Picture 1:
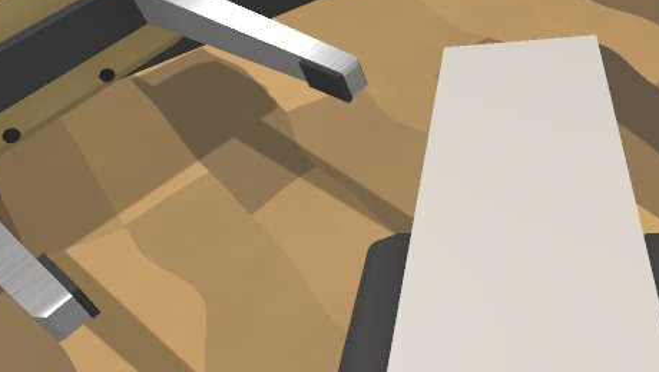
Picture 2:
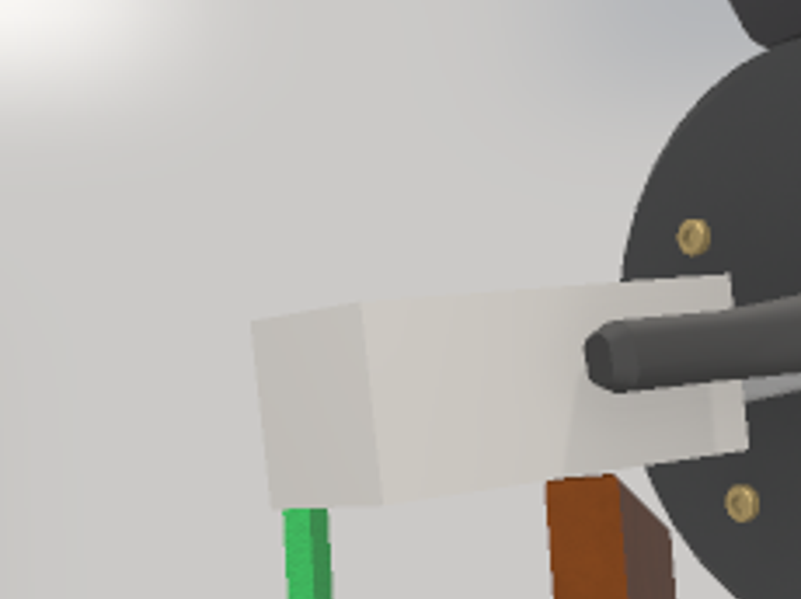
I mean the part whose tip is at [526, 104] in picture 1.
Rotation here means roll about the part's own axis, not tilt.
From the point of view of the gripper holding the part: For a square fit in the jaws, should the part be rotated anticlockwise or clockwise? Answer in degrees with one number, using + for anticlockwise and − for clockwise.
-5
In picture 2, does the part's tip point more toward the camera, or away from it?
toward
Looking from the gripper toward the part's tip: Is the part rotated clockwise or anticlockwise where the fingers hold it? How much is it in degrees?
anticlockwise, 5 degrees
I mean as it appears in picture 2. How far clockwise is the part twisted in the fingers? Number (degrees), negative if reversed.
5
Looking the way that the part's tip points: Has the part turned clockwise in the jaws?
no
